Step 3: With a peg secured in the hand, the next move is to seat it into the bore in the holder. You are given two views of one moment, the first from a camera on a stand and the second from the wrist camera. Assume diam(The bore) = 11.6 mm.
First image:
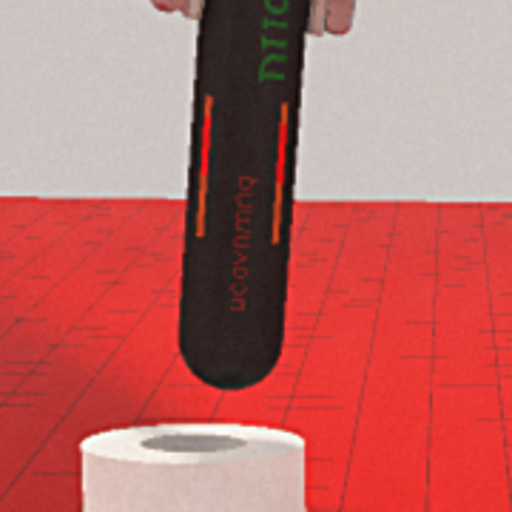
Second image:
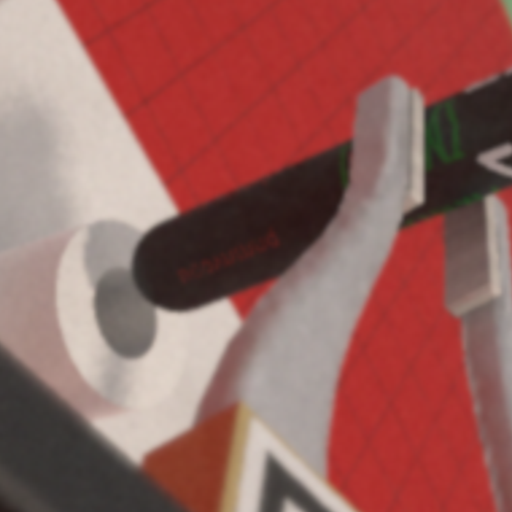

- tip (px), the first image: x=227, y=389
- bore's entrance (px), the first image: x=193, y=443
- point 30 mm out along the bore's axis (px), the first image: x=186, y=163
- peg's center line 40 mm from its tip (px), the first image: x=253, y=13
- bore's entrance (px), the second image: x=126, y=312
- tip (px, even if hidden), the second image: x=146, y=279
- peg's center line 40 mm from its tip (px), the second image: x=420, y=165
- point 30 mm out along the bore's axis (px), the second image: x=331, y=253
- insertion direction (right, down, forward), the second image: [-0.88, 0.27, 0.40]
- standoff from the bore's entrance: 5.8 mm
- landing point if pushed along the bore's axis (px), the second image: x=108, y=290
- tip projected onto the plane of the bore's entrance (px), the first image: x=228, y=441
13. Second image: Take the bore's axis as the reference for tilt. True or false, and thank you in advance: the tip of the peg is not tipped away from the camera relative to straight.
False
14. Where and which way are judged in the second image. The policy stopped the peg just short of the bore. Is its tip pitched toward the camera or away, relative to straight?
Its tip is pitched away from the camera.
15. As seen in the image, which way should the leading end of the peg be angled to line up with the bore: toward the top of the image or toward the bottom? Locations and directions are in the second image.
top
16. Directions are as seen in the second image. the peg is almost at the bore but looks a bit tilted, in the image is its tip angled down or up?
its tip is angled down.
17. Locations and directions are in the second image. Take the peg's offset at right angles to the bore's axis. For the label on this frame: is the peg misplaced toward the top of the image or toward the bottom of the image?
Top
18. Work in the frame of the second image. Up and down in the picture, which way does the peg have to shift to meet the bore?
Down
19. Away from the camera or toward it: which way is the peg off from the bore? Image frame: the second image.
toward
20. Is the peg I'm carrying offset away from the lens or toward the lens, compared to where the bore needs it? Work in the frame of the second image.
It's offset toward the lens.
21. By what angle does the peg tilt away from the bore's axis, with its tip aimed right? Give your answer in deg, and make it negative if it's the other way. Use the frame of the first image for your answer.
-5
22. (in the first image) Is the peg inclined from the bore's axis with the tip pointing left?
yes
